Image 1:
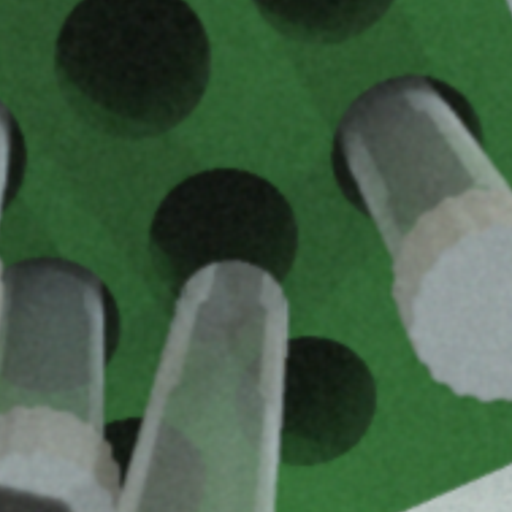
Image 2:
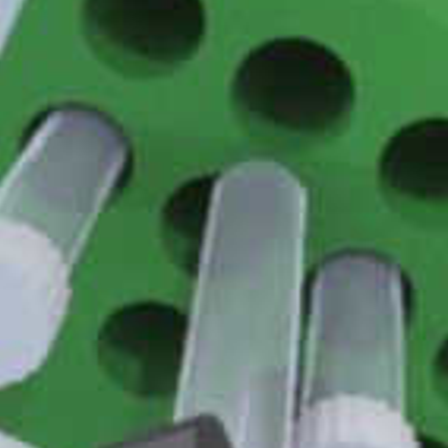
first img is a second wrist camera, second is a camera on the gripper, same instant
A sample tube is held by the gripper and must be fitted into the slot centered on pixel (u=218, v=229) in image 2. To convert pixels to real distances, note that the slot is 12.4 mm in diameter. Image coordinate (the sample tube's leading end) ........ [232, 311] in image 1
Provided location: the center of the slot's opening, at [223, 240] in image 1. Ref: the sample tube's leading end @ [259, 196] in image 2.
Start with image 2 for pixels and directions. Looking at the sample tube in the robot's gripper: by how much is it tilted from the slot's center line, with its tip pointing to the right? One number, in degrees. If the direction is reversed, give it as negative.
-3
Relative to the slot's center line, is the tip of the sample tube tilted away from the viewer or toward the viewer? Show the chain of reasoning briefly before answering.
Tip at [259, 196]
30 mm back along its center line: [238, 379]
If it were straight, that would be at [229, 336]
The difference has a component of 41.9 px away from the viewer
At about 10.64 px/mm, that's 41.9 / 10.64 = 3.9 mm
Its rear end leans asin(3.9 / 30) = 7° that way, so its tip points toward the viewer
Answer: toward
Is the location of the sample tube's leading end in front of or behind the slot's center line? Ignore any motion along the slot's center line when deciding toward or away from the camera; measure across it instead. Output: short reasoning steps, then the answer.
Image 2: tip at [259, 196], slot at [218, 229]
Image 1: tip at [232, 311], slot at [223, 240]
Let g be the gap along the axis, d the offset away from image 2's camera, and s the offset to the right in image 2
s ≈ 3.3 mm
In image 2 it looks -4.4 mm out along the axis: 0.41 g + 0.91 d - 0.03 s = -4.4
In image 1 it looks 6.0 mm out along the axis: 0.33 g - 0.83 d + 0.45 s = 6.0
Solving: g = 0.8 mm, d = -5.1 mm
Answer: in front
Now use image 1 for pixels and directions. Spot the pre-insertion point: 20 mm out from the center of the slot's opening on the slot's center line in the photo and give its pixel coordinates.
[242, 331]
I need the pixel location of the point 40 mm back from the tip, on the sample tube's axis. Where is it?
[197, 506]
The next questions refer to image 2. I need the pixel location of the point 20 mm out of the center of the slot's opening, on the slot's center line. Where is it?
[193, 318]
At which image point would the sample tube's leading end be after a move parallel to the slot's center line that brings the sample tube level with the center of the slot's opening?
[260, 193]
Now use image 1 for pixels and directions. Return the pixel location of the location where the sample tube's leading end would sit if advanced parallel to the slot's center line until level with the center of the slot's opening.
[232, 308]
